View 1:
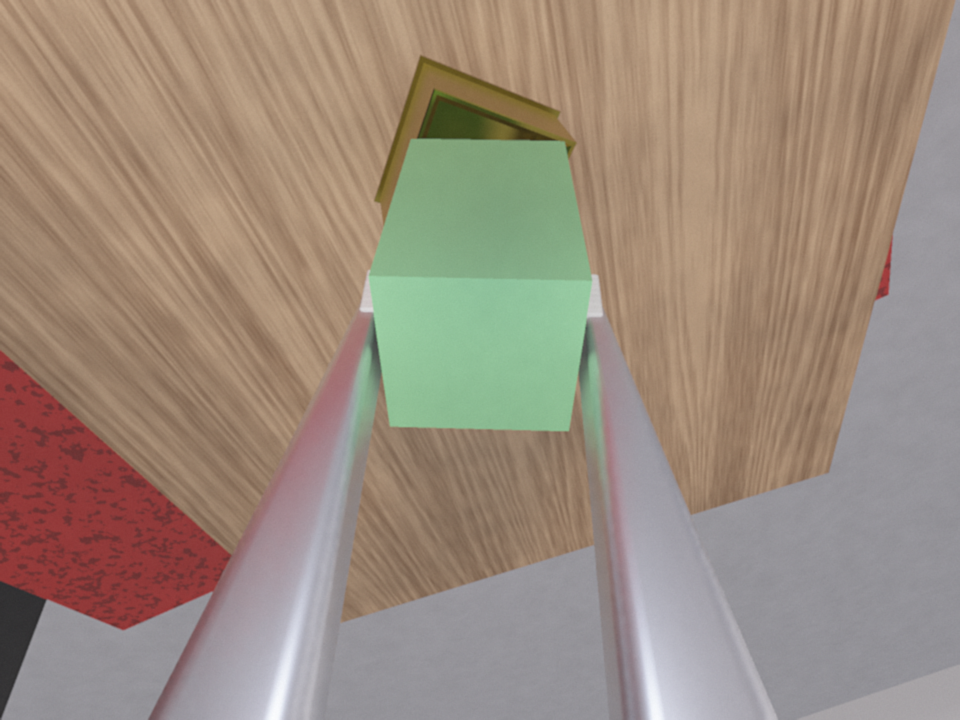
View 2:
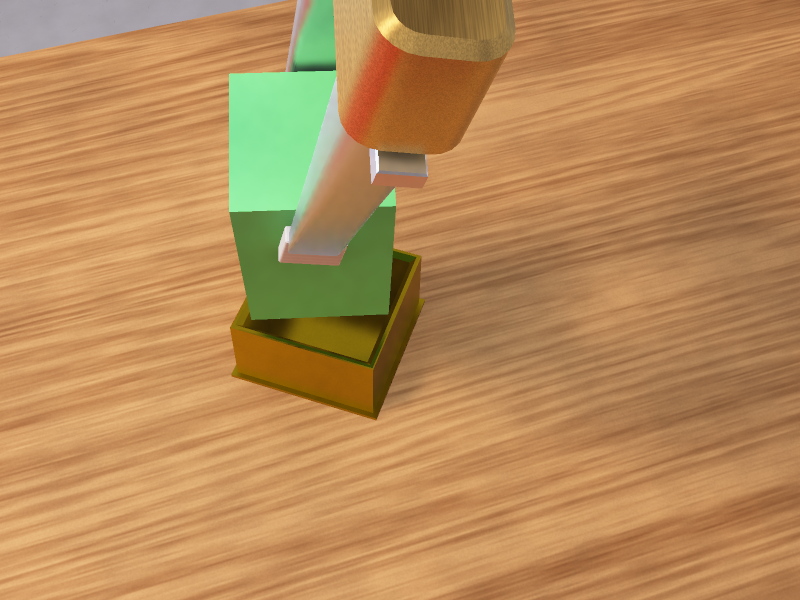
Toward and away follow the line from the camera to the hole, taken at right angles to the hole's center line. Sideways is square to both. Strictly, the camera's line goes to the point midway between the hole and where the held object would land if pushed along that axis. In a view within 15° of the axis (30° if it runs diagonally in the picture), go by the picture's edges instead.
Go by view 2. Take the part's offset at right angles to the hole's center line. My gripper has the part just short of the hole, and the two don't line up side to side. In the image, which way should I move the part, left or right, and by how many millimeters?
Right, 3.1 mm

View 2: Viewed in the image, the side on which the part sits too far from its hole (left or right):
Left

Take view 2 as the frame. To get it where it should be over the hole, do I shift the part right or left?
right

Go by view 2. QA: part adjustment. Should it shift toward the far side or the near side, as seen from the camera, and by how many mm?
Far side, 1.4 mm

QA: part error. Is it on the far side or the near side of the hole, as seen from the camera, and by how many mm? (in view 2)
Near side, 1.4 mm

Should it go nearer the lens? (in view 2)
No

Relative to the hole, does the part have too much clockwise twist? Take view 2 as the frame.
No.

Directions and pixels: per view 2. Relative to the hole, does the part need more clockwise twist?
Yes.

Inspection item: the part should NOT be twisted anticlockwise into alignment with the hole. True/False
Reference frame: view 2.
True

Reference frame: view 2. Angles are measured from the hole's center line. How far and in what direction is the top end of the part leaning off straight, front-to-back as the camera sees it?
12.3° toward the camera
